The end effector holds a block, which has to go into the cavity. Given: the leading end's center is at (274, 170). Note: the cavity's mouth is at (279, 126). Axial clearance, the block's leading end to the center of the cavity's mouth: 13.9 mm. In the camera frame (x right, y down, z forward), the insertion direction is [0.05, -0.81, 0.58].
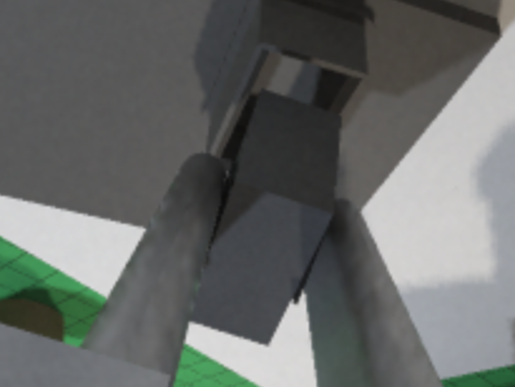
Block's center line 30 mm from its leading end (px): (254, 267)
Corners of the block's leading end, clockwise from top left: (261, 87), (342, 115), (286, 241), (215, 218)
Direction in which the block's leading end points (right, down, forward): [0.13, -0.61, 0.78]
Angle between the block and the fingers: 23°
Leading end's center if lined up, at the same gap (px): (277, 175)
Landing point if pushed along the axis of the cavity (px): (277, 121)
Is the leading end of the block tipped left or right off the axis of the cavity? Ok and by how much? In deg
Right, 5°
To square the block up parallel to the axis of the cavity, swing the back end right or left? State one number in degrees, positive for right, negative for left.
5
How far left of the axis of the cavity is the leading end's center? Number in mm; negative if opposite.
0.6
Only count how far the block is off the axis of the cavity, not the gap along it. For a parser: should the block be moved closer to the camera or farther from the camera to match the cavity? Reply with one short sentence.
It should be moved farther from the camera.
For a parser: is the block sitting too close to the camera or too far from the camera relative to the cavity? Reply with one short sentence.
It is too close to the camera.
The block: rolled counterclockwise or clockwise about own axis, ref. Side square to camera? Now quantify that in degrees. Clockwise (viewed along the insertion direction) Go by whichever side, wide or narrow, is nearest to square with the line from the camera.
Clockwise, 8°
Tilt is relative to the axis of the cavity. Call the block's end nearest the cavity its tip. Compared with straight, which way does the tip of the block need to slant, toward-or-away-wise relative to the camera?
Toward the camera
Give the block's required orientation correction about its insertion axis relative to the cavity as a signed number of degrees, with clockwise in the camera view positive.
3°
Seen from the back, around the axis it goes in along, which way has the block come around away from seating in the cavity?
Counterclockwise
